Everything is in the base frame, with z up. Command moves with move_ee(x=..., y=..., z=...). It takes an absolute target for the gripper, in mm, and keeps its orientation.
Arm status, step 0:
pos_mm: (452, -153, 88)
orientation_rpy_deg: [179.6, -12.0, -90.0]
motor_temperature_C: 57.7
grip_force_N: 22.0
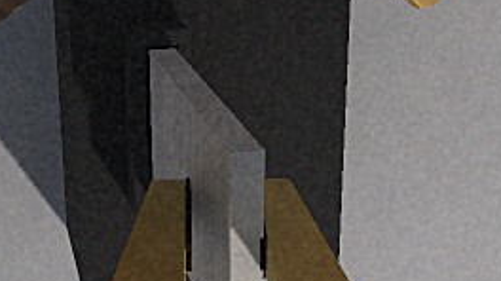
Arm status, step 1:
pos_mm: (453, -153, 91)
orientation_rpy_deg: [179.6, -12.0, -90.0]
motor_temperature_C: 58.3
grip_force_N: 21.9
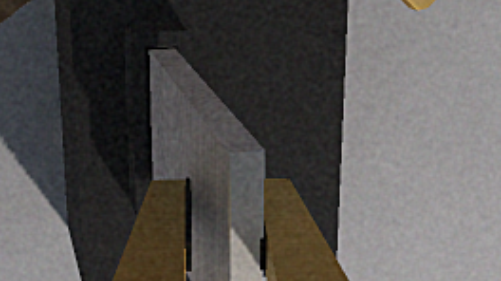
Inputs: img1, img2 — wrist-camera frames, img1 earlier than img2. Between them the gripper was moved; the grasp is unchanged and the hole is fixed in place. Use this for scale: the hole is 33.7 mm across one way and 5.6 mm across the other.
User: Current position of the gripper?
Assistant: (453, -153, 91)
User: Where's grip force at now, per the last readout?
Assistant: 21.9 N
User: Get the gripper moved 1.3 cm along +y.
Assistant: move_ee(x=453, y=-140, z=91)
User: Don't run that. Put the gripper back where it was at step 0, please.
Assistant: move_ee(x=452, y=-153, z=88)
